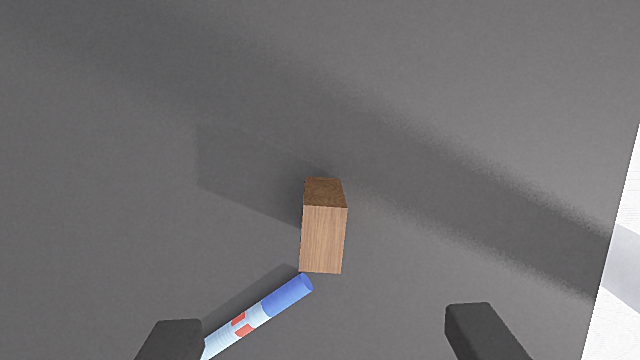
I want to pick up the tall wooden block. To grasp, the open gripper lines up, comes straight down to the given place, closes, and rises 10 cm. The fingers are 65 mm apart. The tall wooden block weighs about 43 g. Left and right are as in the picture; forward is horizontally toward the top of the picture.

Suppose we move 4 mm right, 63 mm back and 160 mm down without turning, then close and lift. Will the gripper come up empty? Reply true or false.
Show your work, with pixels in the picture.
Open fingertips: (277, 256) and (365, 251)
Their height above the table: 21 mm
Way in: clear.
Between the pads: nothing. They close 2 mm to the side of it.
Answer: true
